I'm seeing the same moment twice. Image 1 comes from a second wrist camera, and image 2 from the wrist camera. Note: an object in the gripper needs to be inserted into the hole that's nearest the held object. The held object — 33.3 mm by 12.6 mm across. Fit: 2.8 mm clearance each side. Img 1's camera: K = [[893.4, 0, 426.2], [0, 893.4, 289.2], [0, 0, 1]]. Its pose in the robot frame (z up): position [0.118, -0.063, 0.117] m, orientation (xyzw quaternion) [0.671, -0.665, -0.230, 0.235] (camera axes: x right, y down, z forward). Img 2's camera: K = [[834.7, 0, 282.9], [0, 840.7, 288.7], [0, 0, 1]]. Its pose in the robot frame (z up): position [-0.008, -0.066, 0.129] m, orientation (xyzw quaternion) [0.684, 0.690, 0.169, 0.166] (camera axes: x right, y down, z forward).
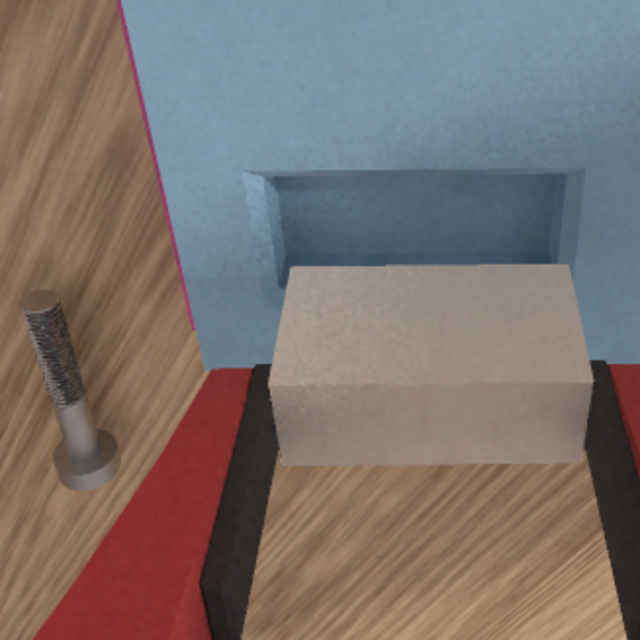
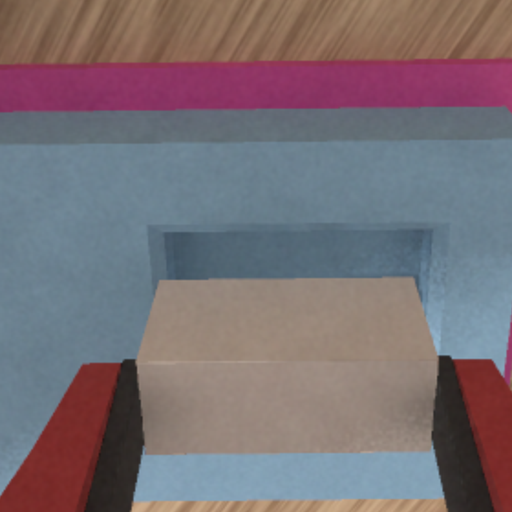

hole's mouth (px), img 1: (415, 242)
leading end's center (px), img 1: (430, 305)
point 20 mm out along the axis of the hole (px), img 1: (414, 343)
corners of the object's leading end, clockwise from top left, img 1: (290, 266), (568, 263), (559, 342), (301, 344)
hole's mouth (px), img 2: (298, 293)
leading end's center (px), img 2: (286, 320)
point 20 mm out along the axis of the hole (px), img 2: (301, 367)
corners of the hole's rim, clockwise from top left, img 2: (161, 237), (435, 234), (426, 345), (171, 348)
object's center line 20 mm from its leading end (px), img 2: (287, 408)
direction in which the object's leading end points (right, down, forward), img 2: [0.00, -0.46, 0.89]
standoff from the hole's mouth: 11.1 mm
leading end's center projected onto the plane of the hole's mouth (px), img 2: (286, 283)
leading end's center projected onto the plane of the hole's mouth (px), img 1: (429, 253)
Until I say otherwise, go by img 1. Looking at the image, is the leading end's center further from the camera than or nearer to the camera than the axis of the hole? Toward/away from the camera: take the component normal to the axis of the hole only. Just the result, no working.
further
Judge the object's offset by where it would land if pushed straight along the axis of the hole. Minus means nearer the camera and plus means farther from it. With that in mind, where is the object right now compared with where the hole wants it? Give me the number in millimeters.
+1.7 mm
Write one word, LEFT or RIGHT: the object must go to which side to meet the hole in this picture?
LEFT
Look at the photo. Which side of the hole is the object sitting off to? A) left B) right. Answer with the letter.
B
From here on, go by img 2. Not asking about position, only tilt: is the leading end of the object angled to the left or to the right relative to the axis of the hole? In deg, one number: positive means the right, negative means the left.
0
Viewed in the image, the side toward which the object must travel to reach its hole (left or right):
Right
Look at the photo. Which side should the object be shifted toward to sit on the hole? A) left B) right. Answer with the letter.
B
